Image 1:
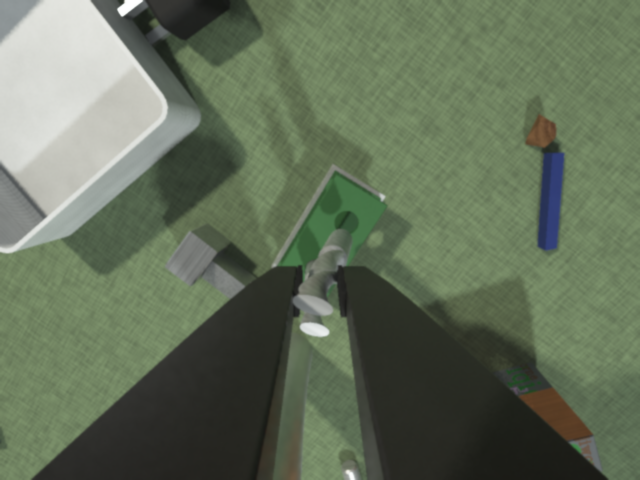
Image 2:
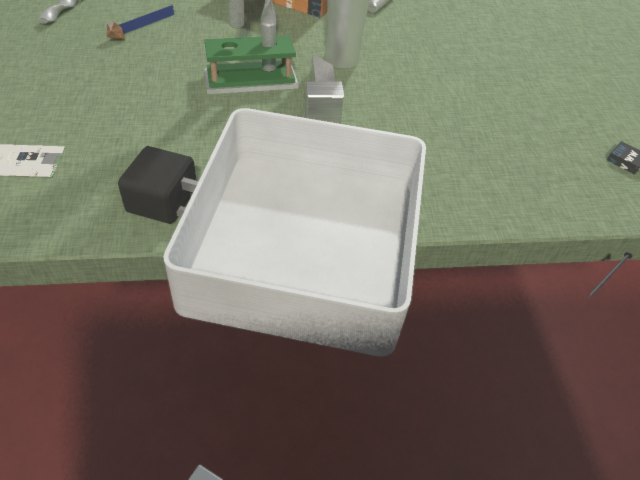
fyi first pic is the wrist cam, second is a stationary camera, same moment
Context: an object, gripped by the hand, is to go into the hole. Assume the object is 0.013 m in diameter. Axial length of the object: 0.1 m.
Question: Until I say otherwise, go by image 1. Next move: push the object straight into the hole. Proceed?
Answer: Not yet. Swing the object's tail end 8° right and 4° down in the image, pivoting on its leading end. Move the object 4.1 mm right and 5.5 mm up in the image. Then push it straight in.
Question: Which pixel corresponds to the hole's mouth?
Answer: [346, 222]
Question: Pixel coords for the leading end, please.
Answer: [341, 240]
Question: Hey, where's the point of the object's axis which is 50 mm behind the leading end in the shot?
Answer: [330, 263]
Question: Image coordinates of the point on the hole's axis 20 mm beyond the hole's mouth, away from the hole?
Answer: [348, 231]
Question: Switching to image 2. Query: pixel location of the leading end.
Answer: [236, 25]
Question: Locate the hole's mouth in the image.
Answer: [229, 45]
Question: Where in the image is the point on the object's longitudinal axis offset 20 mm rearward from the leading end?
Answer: [235, 3]
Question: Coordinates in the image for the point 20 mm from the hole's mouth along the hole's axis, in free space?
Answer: [228, 23]
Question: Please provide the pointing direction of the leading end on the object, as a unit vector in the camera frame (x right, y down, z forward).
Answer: [-0.08, 0.62, 0.78]
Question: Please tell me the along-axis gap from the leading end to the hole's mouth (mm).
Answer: 18.6 mm
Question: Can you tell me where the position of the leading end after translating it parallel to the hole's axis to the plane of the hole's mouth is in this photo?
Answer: [237, 45]
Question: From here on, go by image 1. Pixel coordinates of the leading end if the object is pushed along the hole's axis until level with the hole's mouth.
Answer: [339, 231]
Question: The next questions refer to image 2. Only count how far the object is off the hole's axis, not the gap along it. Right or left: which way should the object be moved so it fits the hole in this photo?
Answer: left
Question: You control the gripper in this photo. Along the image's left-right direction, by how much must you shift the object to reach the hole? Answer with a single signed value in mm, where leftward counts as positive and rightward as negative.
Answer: +6.9 mm
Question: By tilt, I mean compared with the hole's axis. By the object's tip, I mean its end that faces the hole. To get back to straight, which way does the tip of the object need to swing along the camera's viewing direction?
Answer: Toward the camera
